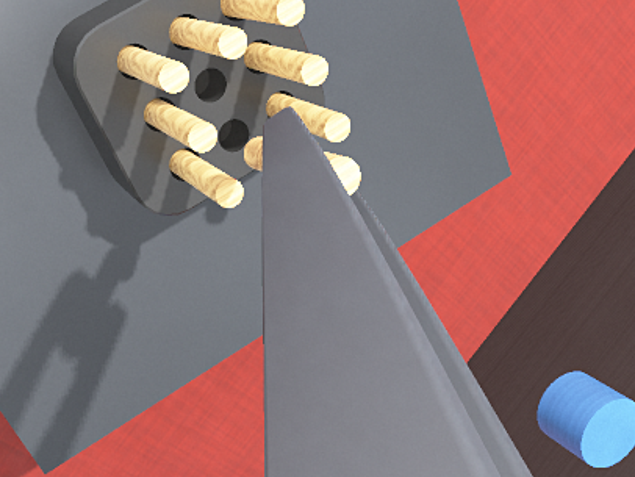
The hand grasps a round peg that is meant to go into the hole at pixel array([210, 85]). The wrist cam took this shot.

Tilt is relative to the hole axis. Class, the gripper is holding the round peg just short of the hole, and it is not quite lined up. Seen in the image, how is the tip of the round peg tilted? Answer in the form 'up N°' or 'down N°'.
down 4°
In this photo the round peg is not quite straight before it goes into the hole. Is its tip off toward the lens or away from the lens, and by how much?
Away from the lens, 9°
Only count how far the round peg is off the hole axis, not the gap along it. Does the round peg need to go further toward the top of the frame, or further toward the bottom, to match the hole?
Further toward the top
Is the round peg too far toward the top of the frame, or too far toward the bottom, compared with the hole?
Too far toward the bottom
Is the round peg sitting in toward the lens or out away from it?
in
